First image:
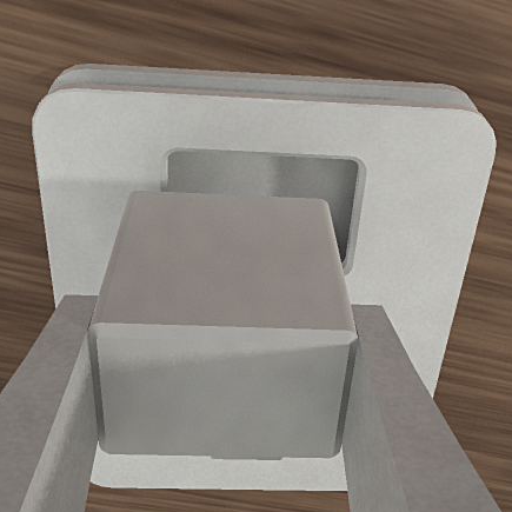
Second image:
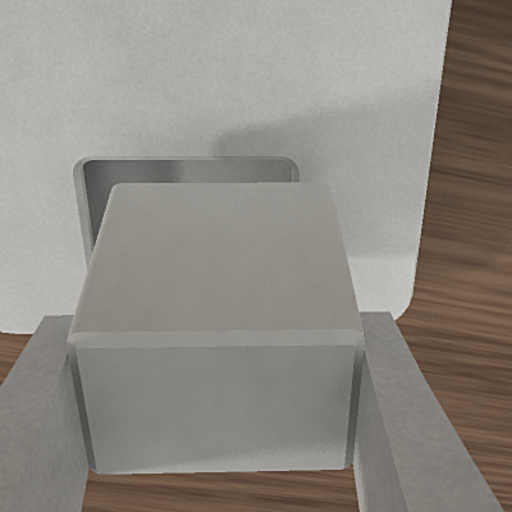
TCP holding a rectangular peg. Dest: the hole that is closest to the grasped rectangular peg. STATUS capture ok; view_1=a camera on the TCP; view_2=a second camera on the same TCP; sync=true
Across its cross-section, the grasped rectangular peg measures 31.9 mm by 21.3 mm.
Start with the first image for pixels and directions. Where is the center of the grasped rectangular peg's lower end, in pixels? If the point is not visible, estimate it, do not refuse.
[227, 249]
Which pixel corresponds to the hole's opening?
[261, 217]
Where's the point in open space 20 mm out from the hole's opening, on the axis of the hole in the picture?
[264, 278]
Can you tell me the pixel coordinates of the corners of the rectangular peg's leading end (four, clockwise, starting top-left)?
[136, 194], [320, 202], [310, 299], [141, 294]
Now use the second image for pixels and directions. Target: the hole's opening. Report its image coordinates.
[190, 227]
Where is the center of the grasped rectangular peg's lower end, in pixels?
[224, 243]
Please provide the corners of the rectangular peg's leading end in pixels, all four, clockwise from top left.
[120, 187], [324, 186], [318, 294], [132, 296]
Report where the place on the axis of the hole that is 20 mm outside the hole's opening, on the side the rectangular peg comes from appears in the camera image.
[182, 293]
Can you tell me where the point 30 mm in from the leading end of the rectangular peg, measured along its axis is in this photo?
[220, 366]
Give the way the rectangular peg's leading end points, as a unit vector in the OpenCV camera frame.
[-0.04, -0.59, 0.81]
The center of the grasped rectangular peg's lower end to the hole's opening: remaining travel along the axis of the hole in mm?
8.7 mm
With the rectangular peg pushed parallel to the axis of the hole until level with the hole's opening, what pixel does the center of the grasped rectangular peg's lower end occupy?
[225, 217]
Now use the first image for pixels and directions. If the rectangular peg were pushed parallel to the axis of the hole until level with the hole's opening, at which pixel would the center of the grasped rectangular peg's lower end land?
[228, 225]
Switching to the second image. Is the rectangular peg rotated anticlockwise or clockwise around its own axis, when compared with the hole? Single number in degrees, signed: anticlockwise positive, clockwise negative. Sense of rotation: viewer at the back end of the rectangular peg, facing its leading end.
0
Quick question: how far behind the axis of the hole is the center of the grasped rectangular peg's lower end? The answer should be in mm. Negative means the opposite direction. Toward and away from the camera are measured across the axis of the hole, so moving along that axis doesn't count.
-2.4
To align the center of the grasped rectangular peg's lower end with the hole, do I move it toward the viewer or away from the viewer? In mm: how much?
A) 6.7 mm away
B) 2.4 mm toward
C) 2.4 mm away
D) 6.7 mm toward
C
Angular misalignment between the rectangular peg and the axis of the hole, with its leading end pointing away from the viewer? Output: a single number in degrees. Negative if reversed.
-1
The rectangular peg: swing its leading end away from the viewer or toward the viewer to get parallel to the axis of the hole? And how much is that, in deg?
away, 1°
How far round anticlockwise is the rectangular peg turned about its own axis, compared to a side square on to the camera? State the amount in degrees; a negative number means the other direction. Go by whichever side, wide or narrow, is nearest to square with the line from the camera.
3
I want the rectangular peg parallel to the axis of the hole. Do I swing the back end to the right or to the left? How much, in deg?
0°
